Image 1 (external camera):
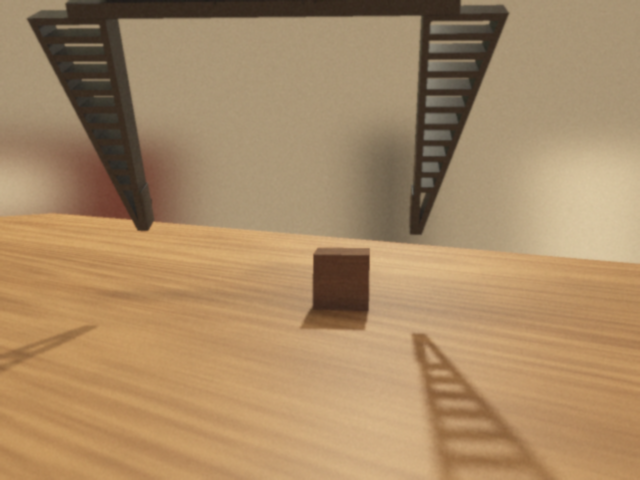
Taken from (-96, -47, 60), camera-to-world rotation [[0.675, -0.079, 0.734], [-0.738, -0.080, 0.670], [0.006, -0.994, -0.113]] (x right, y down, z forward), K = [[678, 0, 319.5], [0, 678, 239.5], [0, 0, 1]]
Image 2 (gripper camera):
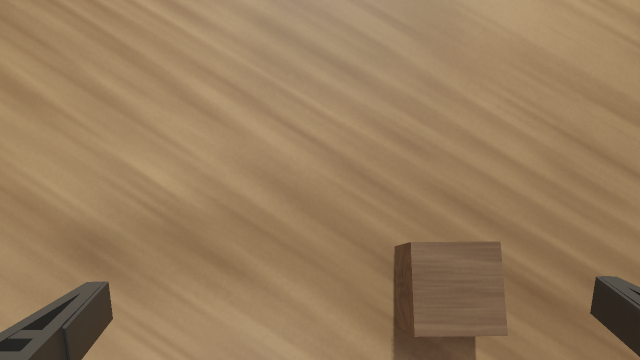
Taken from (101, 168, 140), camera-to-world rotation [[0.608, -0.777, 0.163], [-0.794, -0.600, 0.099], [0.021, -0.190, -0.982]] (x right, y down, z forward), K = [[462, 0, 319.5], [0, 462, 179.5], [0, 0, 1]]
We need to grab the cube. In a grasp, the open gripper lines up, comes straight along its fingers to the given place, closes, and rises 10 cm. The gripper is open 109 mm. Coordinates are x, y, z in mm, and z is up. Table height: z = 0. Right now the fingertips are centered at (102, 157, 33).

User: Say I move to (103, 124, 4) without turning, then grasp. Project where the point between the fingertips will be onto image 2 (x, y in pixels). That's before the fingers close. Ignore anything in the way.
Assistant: (441, 359)

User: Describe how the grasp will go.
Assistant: The fingers miss it, and close on air.
